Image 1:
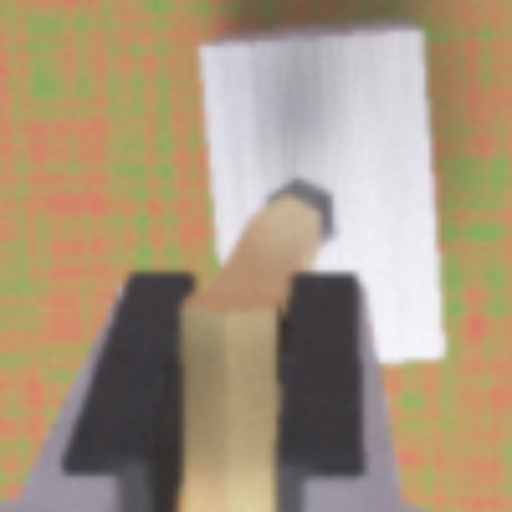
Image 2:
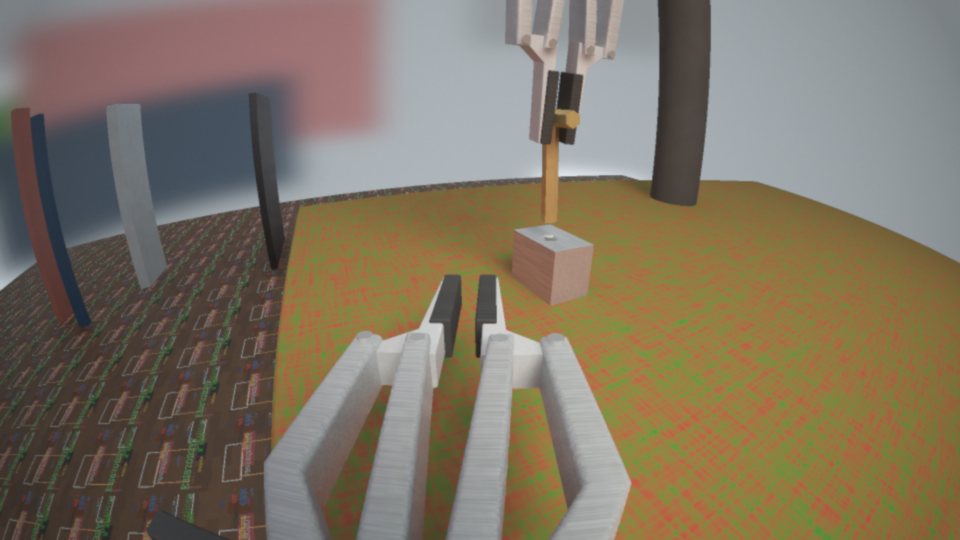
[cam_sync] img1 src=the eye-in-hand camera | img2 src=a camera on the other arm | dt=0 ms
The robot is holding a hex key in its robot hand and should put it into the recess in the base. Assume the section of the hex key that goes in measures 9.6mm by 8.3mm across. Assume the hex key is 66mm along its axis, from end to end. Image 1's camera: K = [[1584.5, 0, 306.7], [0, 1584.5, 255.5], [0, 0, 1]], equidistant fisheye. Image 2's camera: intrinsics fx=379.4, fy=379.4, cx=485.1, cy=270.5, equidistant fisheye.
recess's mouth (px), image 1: (300, 215)
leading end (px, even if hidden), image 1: (286, 230)
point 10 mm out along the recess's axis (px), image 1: (298, 228)
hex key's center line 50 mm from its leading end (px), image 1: (246, 323)
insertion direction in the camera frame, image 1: [0.02, -0.19, 0.98]
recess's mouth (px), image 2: (549, 238)
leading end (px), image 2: (548, 221)
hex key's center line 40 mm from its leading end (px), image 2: (550, 155)
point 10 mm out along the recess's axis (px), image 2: (550, 222)
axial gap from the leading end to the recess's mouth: 10.5 mm
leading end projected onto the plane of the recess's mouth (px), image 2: (547, 238)
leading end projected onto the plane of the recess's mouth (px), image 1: (289, 216)

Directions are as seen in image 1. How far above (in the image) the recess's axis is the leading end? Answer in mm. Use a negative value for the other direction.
-0.2

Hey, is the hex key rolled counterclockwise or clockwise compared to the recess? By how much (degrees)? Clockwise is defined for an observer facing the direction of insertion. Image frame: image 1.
clockwise, 4.4°

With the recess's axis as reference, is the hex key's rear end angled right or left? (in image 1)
left

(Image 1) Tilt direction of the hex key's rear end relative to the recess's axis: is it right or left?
left
